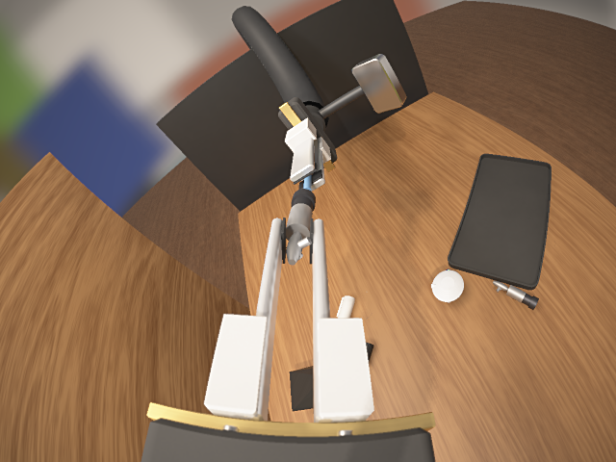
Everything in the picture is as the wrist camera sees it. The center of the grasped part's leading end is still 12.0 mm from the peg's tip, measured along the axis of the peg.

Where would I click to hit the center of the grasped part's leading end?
[304, 199]
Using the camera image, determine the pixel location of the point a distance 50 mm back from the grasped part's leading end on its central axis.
[296, 239]
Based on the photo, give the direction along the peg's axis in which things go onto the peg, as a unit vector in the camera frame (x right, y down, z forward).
[0.01, -0.61, 0.79]
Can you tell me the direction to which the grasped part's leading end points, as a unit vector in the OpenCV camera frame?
[0.08, -0.55, 0.83]
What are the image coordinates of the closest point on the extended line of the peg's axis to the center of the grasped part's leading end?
[307, 199]
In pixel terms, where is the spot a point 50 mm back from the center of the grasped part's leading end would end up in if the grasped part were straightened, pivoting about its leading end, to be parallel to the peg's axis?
[302, 245]
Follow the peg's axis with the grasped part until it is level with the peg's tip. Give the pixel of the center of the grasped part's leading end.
[304, 190]
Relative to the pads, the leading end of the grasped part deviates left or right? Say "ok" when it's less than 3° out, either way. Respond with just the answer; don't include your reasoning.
Right
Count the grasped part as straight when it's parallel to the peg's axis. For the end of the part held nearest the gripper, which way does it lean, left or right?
left
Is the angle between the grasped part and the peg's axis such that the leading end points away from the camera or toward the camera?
Away
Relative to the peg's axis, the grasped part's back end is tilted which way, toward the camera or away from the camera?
Toward
